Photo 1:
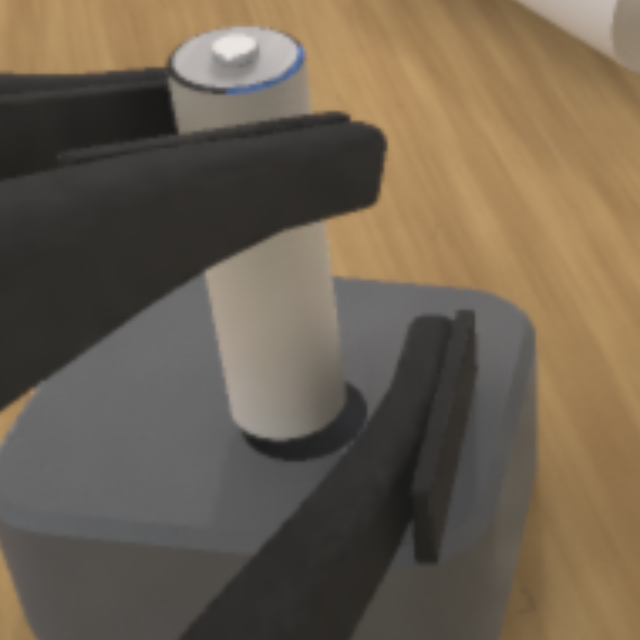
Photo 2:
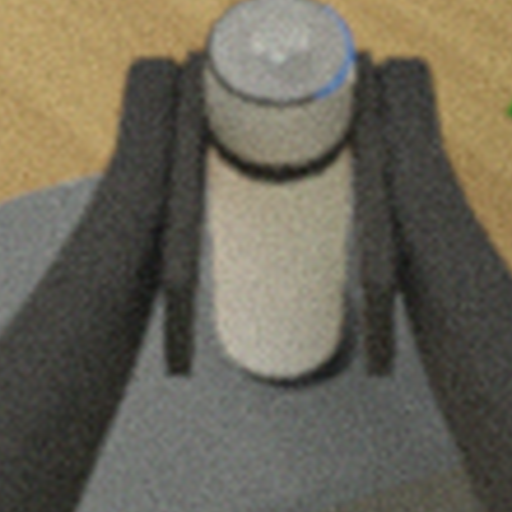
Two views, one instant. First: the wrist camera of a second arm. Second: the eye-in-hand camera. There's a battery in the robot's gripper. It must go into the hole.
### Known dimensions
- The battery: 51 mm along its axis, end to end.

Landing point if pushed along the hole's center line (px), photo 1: (291, 414)
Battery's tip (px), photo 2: (279, 322)
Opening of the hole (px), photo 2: (293, 328)
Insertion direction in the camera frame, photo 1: [-0.03, 0.80, 0.60]
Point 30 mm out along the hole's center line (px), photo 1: (276, 227)
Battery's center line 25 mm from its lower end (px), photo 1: (264, 244)
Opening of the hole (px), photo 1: (304, 416)
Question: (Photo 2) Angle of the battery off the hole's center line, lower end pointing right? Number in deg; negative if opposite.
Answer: 0
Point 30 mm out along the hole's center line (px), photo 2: (295, 178)
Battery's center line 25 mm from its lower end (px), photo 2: (279, 197)
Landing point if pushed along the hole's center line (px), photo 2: (279, 332)
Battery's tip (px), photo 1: (289, 401)
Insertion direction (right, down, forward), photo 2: [0.00, 0.67, 0.74]
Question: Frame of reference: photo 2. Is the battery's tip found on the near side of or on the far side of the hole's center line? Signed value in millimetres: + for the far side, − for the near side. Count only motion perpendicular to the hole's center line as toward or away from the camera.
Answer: -0.5
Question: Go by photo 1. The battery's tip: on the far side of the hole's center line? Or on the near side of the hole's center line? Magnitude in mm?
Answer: Far side, 0.8 mm
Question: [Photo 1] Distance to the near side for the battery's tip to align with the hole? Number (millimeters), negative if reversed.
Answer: 0.8
